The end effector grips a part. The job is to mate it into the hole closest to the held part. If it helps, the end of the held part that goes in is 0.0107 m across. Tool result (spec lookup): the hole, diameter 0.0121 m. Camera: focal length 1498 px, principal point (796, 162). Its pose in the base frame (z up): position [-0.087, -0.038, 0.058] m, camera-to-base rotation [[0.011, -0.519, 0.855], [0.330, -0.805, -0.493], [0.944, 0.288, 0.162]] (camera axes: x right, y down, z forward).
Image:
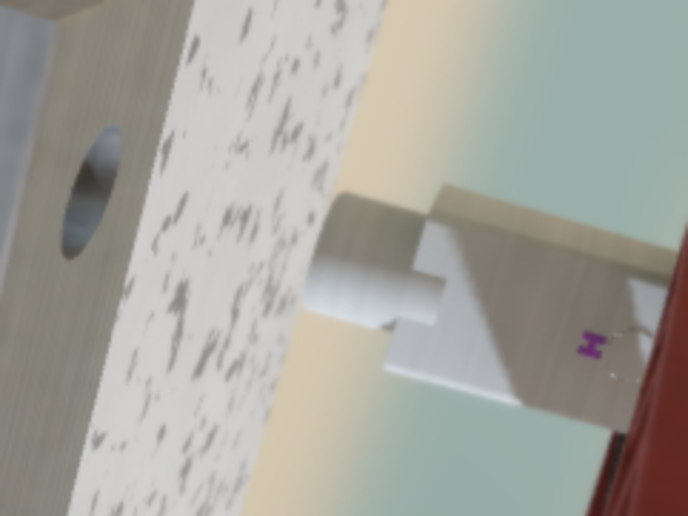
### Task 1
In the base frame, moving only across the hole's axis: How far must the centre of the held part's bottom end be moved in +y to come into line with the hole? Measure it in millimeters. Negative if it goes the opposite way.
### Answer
-2.6
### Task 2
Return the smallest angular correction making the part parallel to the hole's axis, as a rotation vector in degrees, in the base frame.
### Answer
[0, 0, 0]
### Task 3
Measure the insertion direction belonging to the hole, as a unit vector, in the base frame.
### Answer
[0.00, 0.00, -1.00]
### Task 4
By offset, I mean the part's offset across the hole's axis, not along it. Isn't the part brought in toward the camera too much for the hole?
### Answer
Yes
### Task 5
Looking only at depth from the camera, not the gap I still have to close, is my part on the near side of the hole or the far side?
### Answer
It's on the near side.
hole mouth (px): (92, 192)
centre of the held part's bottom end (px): (321, 248)
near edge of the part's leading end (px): (314, 246)
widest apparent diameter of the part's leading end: 119 px
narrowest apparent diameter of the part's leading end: 14 px
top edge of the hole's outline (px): (115, 125)
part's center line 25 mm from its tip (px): (603, 327)
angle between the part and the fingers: 90.5 deg
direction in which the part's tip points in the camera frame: [-0.94, -0.29, -0.16]
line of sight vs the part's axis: 83.4 deg
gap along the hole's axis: 19.9 mm
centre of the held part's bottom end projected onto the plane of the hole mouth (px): (84, 182)
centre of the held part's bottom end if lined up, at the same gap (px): (323, 256)
